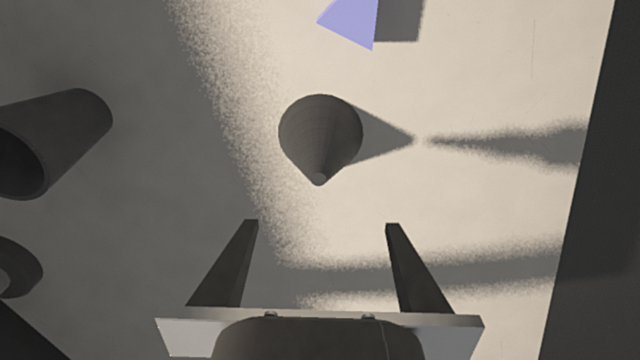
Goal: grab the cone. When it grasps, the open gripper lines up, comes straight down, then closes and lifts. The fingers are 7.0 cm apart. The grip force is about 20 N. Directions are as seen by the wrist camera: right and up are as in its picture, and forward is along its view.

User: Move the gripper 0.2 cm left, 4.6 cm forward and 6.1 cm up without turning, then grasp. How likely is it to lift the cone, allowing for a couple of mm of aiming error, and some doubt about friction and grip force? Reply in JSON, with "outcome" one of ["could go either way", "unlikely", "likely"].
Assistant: {"outcome": "unlikely"}

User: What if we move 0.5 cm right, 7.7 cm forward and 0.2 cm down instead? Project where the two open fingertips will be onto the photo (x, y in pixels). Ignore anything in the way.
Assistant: [284, 212] and [372, 214]

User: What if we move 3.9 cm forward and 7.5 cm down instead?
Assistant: [269, 325] and [373, 328]

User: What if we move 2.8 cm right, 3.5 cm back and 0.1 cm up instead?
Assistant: [305, 231] and [464, 235]

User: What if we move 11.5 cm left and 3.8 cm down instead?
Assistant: [50, 290] and [176, 294]
